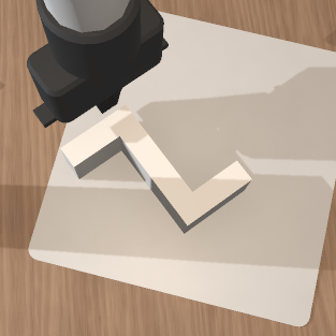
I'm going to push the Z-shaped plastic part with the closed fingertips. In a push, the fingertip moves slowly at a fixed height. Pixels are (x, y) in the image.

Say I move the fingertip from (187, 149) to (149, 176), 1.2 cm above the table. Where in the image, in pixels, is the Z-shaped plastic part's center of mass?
(155, 170)

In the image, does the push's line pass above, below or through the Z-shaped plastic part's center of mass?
Through it

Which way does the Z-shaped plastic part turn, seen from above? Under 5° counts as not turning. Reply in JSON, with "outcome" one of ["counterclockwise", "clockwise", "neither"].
{"outcome": "neither"}
